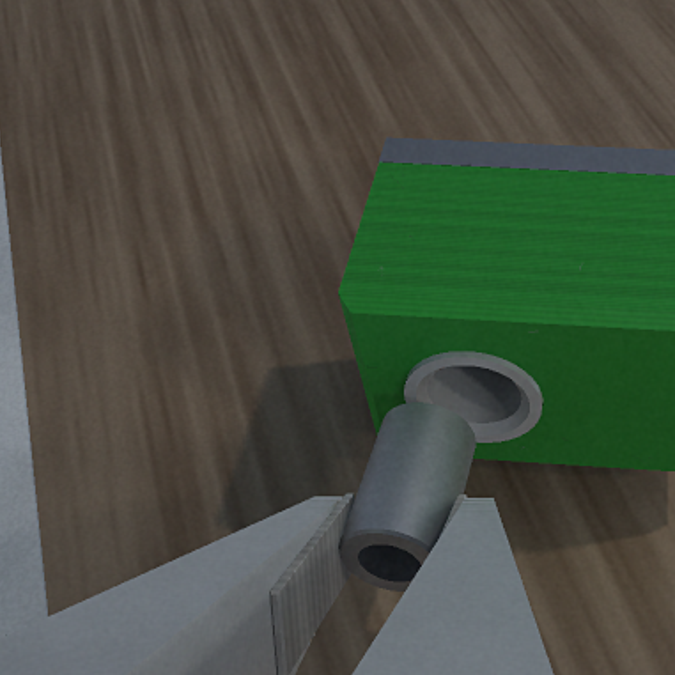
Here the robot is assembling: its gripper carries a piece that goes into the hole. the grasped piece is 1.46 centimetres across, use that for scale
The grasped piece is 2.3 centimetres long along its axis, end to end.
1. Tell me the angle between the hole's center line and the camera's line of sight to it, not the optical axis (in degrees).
53
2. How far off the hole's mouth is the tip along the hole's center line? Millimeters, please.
6.5 mm
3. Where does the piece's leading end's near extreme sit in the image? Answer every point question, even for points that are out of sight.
[434, 404]
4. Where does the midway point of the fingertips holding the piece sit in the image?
[407, 528]
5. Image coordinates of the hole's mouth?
[473, 402]
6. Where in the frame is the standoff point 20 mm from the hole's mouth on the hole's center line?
[453, 512]
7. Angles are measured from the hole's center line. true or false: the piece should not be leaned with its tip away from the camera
true
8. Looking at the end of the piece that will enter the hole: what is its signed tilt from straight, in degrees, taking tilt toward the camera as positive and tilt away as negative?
-5°
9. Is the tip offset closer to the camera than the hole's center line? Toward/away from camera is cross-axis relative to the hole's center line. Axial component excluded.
No
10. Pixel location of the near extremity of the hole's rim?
[479, 373]
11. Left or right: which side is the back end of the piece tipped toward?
Left
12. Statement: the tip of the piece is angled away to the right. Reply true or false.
true
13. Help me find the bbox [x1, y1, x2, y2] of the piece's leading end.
[382, 402, 476, 466]
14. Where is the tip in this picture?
[428, 435]
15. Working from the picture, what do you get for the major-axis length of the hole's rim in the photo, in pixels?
96
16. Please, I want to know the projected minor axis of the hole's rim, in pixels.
57
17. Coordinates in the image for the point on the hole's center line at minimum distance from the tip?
[467, 436]
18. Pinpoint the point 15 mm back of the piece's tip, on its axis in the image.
[405, 514]
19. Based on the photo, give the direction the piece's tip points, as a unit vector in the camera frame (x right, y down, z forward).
[0.14, -0.72, 0.68]
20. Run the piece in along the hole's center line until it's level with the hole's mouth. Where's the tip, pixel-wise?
[435, 401]
